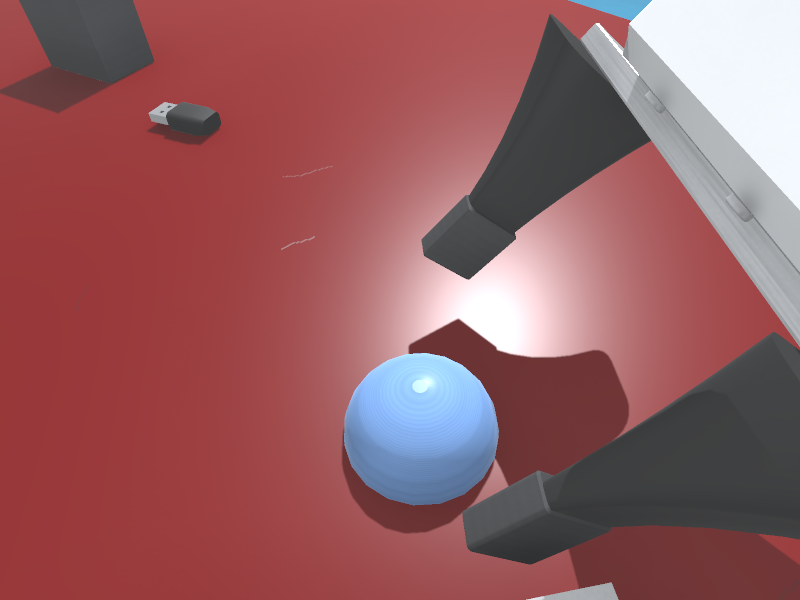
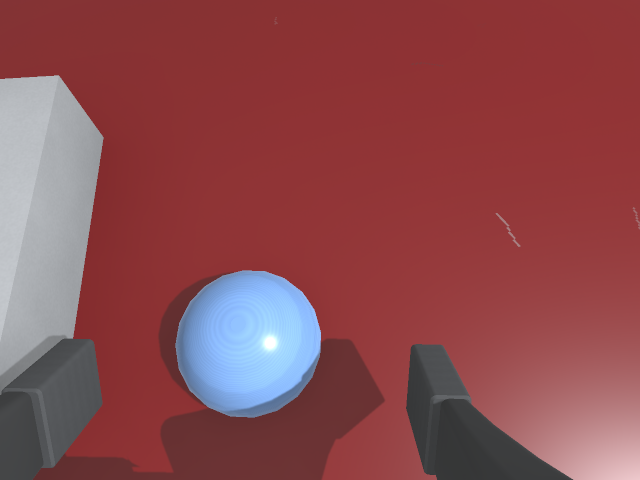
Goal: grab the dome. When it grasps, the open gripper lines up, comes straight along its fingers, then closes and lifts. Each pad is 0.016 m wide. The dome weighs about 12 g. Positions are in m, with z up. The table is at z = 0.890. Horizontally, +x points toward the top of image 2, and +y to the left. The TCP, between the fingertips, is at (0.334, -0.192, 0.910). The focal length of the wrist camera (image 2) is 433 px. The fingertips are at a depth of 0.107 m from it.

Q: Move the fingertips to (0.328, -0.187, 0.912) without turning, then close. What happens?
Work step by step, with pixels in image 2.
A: Open fingertips: (68, 395) and (390, 401)
Their height above the table: 0.022 m
Way in: clear.
Between the pads: nothing. They close 0.007 m short of it.
Answer: The fingers miss it, and close on air.

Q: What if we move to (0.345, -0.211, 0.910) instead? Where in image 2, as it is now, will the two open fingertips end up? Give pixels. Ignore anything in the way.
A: (179, 326) and (475, 331)

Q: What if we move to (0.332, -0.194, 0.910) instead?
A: (101, 379) and (413, 384)
